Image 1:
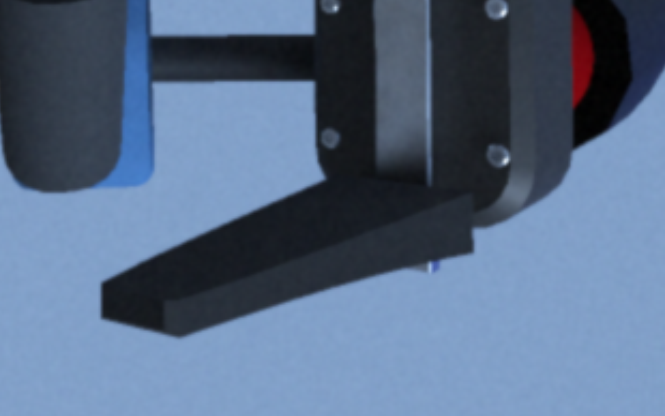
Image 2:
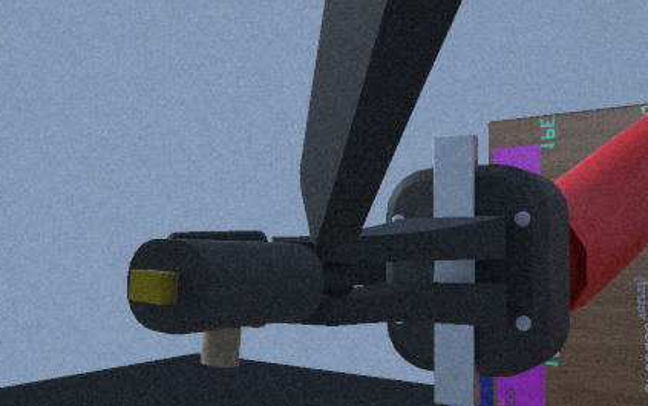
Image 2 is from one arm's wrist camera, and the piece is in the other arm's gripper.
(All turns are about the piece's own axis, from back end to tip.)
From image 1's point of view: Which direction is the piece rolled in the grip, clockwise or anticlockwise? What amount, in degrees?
4.9 degrees anticlockwise
